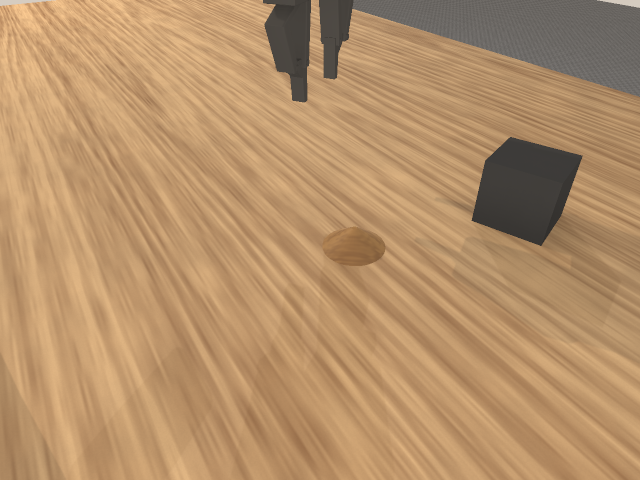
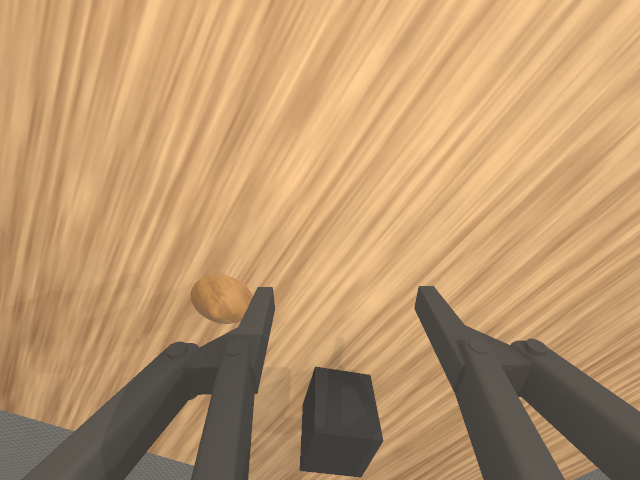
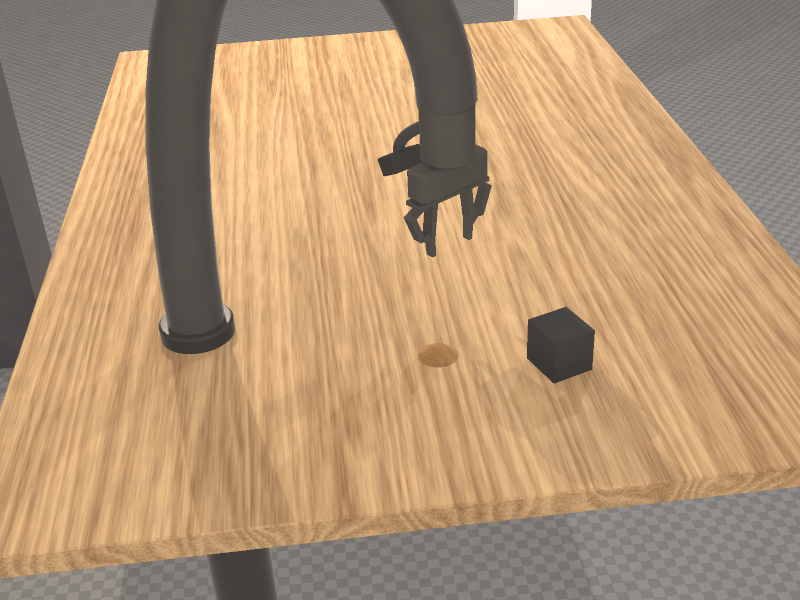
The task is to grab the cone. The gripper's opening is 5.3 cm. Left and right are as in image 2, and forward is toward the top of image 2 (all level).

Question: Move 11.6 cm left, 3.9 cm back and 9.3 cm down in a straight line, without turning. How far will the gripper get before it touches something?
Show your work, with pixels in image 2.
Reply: Path of the gripper's tip: (345, 298) to (174, 259)
Height above the table: 8.3 cm to -1.0 cm
After 13.9 cm, a finger hits the table at (229, 268).
Answer: About 13.9 cm
